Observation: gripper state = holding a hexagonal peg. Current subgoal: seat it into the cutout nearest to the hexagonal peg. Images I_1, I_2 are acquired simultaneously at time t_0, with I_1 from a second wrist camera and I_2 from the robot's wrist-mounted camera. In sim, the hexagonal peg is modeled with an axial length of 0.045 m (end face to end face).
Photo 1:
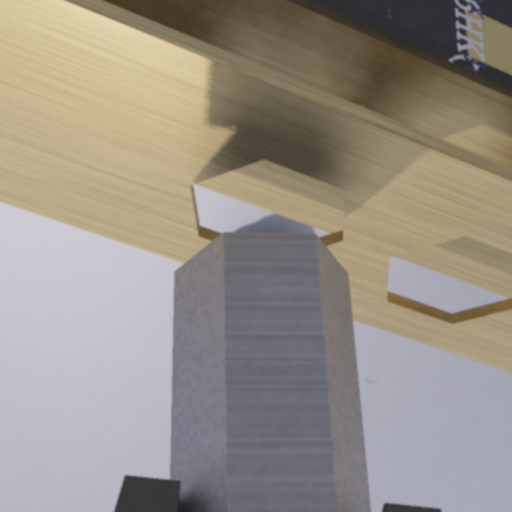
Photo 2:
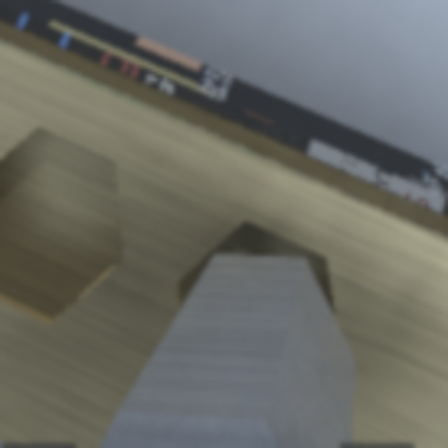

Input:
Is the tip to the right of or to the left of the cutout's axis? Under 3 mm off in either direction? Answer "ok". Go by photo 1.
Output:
ok
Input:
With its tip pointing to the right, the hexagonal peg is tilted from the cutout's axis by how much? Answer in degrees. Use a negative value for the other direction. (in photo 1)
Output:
-6
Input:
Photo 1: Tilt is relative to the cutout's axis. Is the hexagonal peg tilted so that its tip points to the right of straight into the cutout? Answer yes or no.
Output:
no
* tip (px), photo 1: [262, 272]
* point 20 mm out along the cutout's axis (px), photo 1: [257, 341]
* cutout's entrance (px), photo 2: [258, 322]
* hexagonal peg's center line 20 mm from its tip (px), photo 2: [236, 429]
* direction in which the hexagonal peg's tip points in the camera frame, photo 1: [-0.05, -0.78, 0.63]
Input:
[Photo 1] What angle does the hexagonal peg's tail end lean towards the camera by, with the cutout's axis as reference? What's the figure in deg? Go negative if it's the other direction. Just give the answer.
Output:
-3
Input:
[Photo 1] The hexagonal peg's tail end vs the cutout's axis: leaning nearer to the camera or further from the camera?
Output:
further
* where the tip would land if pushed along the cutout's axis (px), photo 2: [259, 322]
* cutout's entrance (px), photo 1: [268, 213]
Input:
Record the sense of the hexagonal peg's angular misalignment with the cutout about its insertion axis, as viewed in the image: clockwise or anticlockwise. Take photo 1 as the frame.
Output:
anticlockwise
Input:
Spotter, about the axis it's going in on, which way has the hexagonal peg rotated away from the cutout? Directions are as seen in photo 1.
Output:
Counterclockwise
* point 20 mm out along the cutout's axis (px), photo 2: [257, 396]
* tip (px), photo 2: [259, 354]
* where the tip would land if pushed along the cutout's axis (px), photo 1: [267, 214]
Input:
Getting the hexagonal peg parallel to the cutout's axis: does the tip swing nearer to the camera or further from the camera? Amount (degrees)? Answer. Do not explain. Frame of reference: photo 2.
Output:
nearer, 3°
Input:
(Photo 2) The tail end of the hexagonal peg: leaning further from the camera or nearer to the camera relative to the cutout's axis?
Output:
nearer
